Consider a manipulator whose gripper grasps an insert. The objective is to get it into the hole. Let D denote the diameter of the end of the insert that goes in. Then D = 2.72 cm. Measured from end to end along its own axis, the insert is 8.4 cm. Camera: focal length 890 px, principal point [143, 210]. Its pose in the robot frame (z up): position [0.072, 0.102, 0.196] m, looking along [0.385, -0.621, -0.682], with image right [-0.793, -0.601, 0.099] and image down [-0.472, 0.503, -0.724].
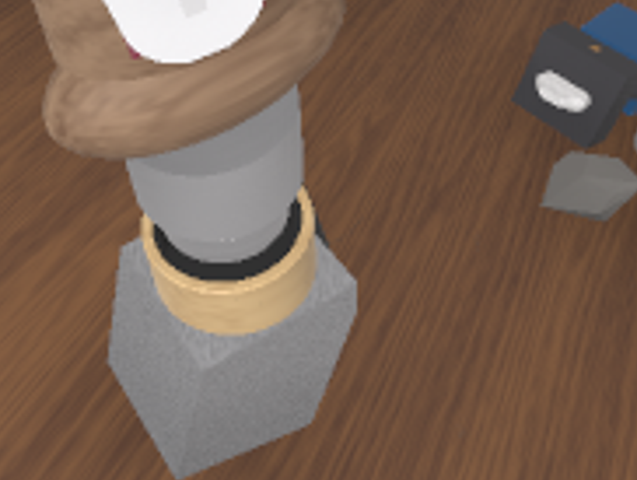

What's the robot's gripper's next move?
It's lined up and straight, so push it straight in.
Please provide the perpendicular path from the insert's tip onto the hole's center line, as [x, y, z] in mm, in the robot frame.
[0.0, 0.0, 0.0]
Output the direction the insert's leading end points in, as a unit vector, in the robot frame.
[-0.13, -0.28, -0.95]
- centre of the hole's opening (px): [225, 219]
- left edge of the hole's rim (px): [154, 232]
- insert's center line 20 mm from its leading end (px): [213, 149]
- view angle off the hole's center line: 38 degrees
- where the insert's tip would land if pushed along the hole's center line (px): [225, 219]
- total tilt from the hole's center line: 0 degrees
